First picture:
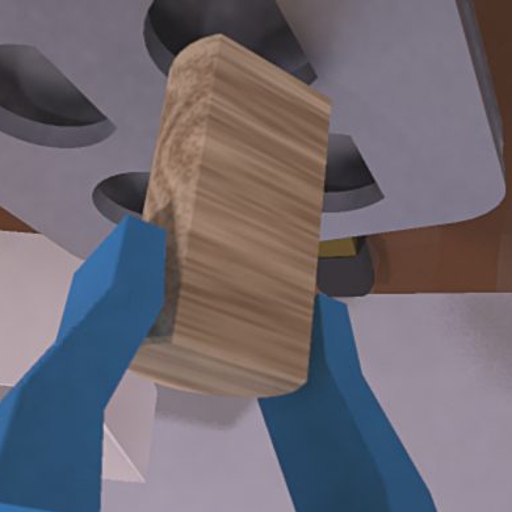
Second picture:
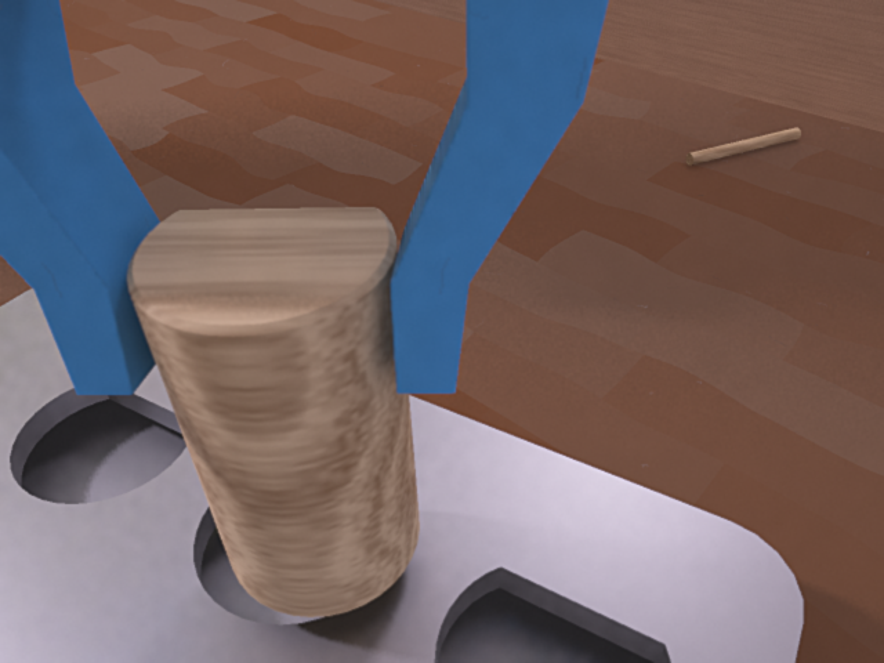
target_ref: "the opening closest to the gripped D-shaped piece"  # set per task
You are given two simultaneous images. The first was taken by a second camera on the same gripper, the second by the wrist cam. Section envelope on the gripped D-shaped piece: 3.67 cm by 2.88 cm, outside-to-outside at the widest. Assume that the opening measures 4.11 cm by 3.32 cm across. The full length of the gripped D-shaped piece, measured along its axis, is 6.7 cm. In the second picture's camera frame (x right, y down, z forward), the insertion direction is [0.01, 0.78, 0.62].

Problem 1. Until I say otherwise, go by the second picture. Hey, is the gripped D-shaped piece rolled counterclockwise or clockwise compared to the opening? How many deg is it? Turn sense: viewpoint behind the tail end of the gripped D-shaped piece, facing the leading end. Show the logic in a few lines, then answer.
Across its leading end, its midline runs from (238, 531) to (414, 531)
Matched to the opening, that would run from (257, 497) to (401, 569)
So it's rolled about 28° counterclockwise
Final answer: 28° counterclockwise
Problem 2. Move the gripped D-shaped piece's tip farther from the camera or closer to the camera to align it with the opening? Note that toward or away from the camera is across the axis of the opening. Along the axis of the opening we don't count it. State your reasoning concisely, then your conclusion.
The second picture: leading end at (326, 531), opening at (297, 530)
The first picture: leading end at (250, 87), opening at (237, 44)
Let g be the gap along the axis, d the offset away from the second picture's camera, and s the offset to the right in the second picture
s ≈ 5.5 mm
In the second picture it looks -1.6 mm out along the axis: 0.61 g + 0.79 d - 0.02 s = -1.6
In the first picture it looks 8.7 mm out along the axis: 0.75 g - 0.64 d + 0.15 s = 8.7
Solving: g = 5.4 mm, d = -6.0 mm
Final answer: farther
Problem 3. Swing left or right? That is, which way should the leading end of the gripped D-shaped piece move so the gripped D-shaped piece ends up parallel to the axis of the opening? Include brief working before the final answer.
Leading end at (326, 531)
50 mm back along its center line: (283, 336)
If it were straight, that would be at (291, 331)
The difference has a component of 8.9 px left
At about 6.67 px/mm, that's 8.9 / 6.67 = 1.3 mm
Its tail end leans asin(1.3 / 50) = 1° that way, so its leading end points right
Final answer: left
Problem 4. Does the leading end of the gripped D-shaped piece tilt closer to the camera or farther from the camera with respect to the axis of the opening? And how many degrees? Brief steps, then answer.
If it were straight, the gripped D-shaped piece would be seen about 37° from end-on
It's seen about 36° from end-on
Its tail end leans 37 - 36 = 1° closer to the camera, so its leading end points farther from the camera
Final answer: 1° farther
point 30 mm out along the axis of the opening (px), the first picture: (224, 162)
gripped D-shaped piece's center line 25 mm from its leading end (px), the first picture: (237, 184)
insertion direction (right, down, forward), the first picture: [0.10, -0.93, 0.36]
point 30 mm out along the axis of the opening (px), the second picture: (275, 427)
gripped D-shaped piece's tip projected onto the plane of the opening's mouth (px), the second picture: (328, 547)
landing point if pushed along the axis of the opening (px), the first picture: (252, 68)
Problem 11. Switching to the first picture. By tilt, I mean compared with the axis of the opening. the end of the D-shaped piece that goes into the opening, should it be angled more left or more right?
left
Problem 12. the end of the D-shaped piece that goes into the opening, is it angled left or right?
right
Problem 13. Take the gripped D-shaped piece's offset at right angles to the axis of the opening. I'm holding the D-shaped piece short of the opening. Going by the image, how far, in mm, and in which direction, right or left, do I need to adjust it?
3.9 mm, left
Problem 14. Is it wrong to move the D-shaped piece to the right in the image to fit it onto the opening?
Yes
